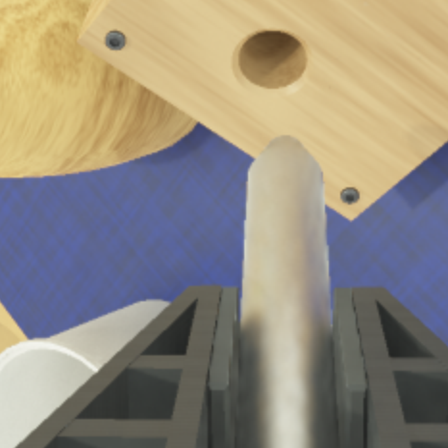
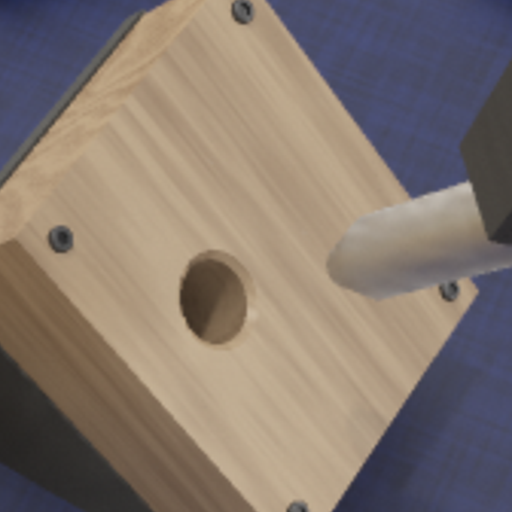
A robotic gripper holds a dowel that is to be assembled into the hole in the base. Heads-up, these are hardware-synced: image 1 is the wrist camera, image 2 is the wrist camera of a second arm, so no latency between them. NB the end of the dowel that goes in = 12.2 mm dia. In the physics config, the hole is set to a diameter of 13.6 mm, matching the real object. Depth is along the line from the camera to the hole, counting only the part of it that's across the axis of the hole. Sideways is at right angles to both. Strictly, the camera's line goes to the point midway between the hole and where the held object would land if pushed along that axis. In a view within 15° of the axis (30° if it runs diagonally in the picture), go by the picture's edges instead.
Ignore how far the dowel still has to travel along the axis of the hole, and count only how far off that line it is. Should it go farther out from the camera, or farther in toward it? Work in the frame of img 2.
Farther in toward the camera, 2 mm.

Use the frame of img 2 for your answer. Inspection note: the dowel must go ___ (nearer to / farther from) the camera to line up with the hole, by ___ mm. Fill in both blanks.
Nearer to, 2 mm
